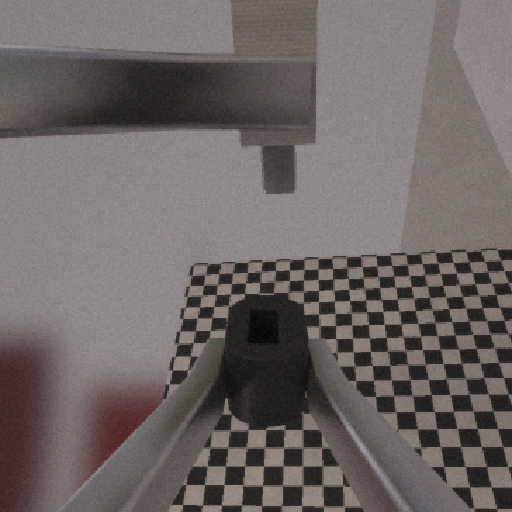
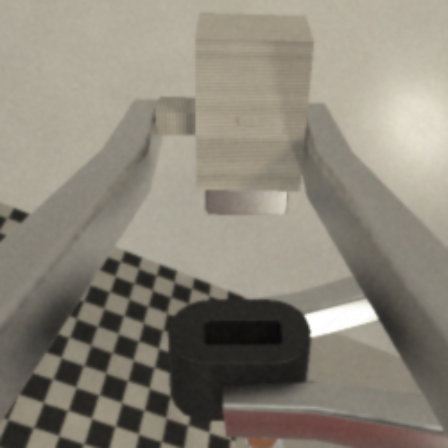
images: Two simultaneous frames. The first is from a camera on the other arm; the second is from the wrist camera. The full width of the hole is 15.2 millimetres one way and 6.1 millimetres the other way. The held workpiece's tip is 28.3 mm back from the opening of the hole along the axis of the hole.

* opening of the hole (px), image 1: (263, 324)
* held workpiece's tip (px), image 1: (278, 185)
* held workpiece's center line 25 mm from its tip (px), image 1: (274, 14)
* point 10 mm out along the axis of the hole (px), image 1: (263, 280)
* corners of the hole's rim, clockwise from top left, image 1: (250, 308), (277, 308), (279, 343), (247, 342)
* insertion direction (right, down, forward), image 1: [-0.01, 0.87, 0.50]
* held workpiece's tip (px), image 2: (246, 205)
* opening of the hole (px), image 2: (243, 331)
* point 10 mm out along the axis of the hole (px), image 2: (244, 293)
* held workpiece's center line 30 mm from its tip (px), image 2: (252, 54)
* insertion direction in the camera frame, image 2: [-0.04, 0.90, 0.43]
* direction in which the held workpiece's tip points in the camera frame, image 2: [-0.04, 0.88, 0.47]
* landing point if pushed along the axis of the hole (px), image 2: (241, 321)
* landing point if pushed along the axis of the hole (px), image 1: (276, 324)
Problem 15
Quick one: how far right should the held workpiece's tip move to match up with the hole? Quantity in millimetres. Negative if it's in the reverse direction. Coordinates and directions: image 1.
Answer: -2.7
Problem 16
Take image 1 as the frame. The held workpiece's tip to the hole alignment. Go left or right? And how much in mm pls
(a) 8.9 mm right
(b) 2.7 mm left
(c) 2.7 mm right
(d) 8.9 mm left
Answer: b
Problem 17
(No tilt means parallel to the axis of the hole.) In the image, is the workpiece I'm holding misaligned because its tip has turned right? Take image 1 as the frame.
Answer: Yes
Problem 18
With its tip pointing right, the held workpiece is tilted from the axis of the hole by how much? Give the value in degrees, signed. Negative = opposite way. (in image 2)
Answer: 0
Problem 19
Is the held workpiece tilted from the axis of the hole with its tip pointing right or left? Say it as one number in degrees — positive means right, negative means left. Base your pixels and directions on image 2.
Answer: 0
